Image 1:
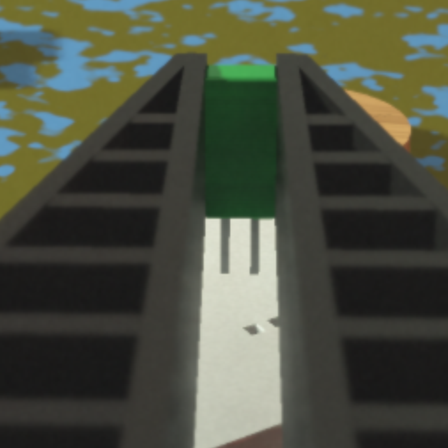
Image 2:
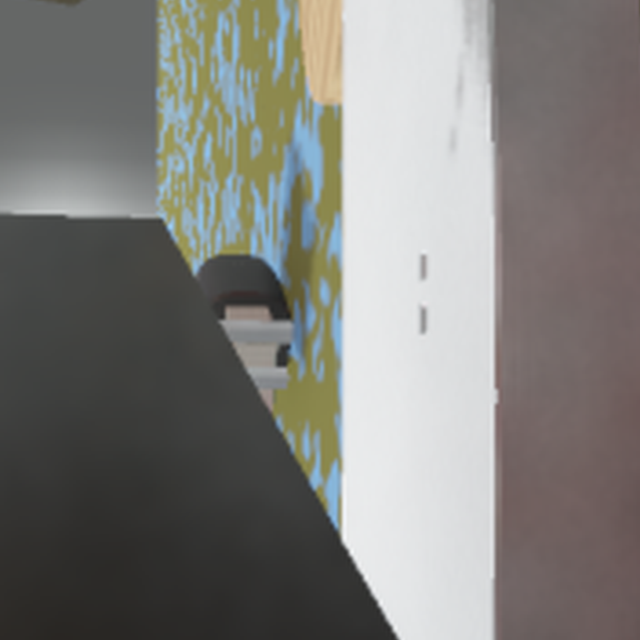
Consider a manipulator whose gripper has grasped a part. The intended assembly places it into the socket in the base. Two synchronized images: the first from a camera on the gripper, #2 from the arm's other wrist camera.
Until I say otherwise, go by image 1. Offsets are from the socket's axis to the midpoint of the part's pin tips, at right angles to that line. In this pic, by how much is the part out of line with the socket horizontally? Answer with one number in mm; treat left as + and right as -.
+3.3 mm
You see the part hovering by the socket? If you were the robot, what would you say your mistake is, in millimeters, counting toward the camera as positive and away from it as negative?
+2.7 mm
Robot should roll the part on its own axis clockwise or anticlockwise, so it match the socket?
anticlockwise
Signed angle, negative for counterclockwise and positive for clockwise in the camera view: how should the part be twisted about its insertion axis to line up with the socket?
-32°
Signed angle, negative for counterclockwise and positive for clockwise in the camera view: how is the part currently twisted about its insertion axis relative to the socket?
32°
